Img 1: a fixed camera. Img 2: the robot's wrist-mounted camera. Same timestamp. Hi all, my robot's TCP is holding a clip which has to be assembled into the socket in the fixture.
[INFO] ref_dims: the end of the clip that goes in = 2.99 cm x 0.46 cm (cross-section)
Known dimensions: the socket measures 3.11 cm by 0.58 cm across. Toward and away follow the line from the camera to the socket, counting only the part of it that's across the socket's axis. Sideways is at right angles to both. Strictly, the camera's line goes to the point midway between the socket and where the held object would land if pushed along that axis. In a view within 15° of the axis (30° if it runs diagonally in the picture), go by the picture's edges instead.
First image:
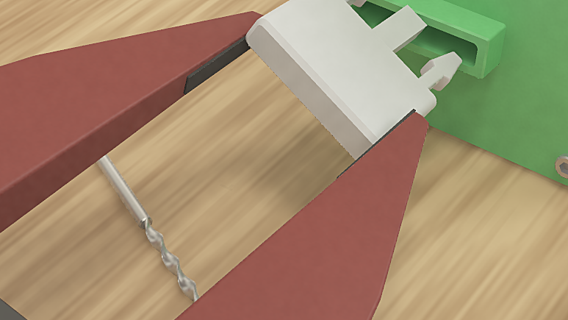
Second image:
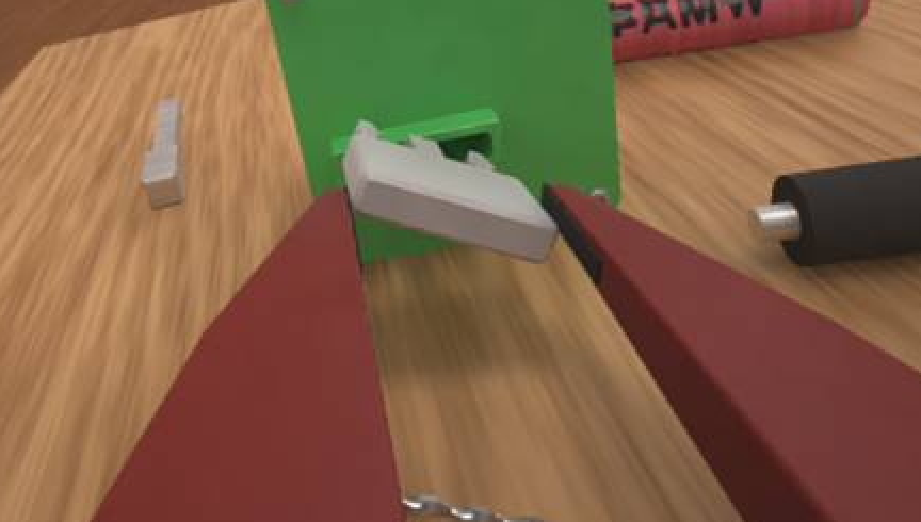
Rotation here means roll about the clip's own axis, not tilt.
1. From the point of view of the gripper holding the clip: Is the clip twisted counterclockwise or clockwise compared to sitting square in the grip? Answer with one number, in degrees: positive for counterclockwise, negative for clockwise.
-18

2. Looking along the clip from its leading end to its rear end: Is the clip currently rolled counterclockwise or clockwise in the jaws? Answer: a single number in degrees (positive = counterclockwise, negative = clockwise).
18

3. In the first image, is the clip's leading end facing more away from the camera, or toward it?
Away
